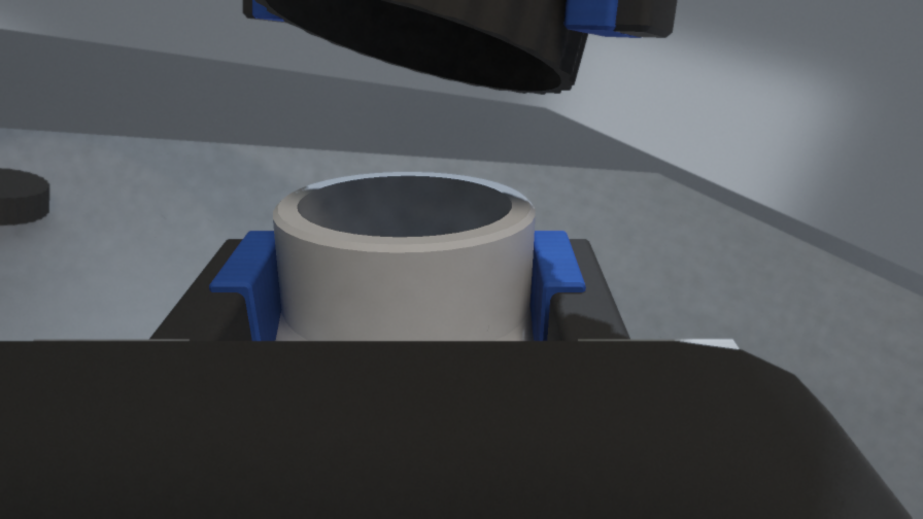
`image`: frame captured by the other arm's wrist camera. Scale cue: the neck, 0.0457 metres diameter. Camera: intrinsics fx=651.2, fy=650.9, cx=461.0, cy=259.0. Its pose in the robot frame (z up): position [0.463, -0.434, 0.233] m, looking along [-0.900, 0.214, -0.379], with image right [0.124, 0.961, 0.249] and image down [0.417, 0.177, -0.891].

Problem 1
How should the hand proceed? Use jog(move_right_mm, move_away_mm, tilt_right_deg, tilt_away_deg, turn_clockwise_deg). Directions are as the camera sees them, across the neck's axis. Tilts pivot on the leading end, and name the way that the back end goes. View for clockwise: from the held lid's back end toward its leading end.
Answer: jog(-2.1, 1.6, -15, -14, 0)
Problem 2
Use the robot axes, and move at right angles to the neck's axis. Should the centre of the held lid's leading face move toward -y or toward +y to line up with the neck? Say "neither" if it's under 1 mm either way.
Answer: -y
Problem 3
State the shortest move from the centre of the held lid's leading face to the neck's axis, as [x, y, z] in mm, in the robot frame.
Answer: [-1.7, -1.9, -0.6]
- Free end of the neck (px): (405, 201)
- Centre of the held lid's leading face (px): (416, 46)
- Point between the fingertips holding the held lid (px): (431, 27)
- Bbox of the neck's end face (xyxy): [277, 172, 530, 244]
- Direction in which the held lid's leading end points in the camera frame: [-0.25, 0.96, 0.11]
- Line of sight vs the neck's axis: 74°
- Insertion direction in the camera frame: [-0.01, 0.93, 0.37]
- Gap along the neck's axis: 26 mm
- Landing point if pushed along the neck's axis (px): (418, 204)
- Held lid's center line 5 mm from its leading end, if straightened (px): (416, 13)
